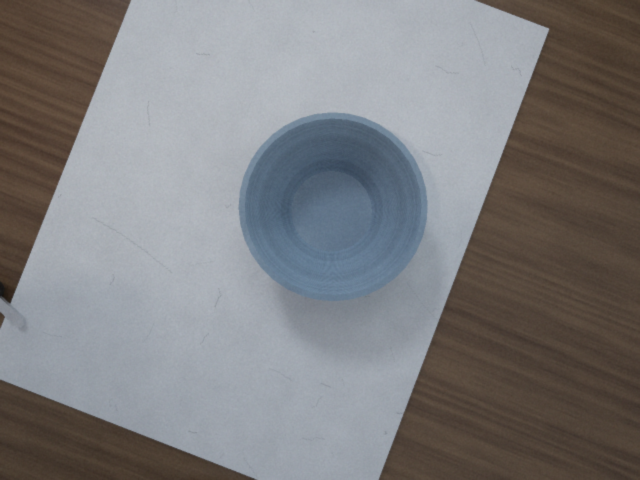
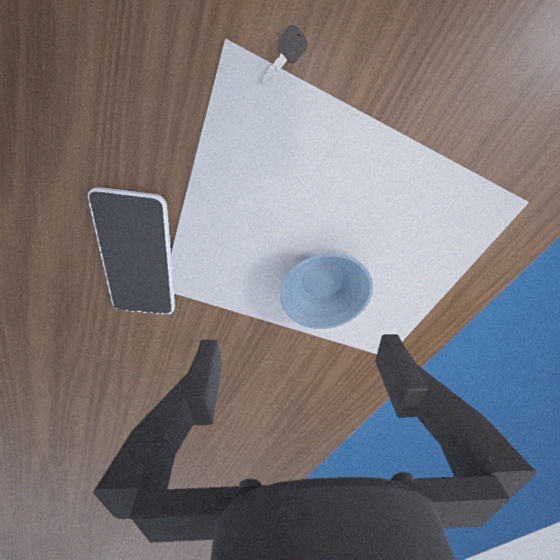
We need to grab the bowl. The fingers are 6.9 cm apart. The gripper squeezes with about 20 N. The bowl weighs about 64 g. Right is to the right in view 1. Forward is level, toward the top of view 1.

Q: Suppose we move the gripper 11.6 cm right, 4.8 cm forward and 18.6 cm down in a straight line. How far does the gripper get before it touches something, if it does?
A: About 20.5 cm
